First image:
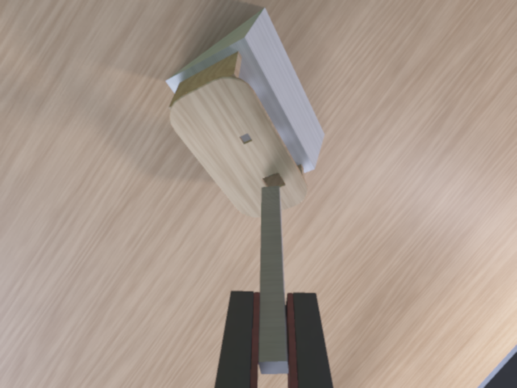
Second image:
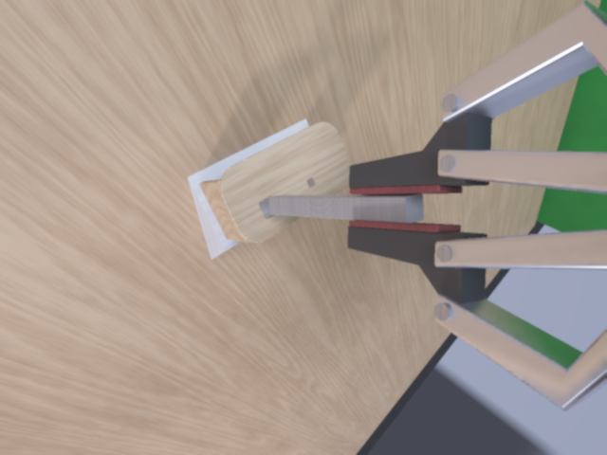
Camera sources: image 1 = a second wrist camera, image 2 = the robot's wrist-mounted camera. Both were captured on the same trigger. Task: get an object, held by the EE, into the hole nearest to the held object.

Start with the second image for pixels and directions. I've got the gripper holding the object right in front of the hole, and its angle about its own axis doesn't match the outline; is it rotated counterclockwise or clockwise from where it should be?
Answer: It's rotated 22° clockwise from where it should be.
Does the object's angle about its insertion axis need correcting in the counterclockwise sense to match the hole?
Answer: Yes.
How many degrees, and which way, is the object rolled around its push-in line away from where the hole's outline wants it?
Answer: 22° clockwise.
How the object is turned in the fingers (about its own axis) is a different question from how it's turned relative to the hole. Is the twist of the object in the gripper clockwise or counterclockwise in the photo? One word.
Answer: counterclockwise
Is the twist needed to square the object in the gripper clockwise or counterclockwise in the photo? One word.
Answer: clockwise
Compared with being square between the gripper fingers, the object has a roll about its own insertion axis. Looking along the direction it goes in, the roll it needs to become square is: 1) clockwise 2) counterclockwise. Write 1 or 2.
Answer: 1
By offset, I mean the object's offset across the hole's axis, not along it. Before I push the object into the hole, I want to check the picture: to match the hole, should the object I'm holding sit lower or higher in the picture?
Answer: lower
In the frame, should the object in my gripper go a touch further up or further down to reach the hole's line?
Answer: down
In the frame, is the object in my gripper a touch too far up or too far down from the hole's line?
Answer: up
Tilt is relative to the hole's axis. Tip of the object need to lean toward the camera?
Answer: No
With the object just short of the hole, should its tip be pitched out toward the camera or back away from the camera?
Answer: Back away from the camera
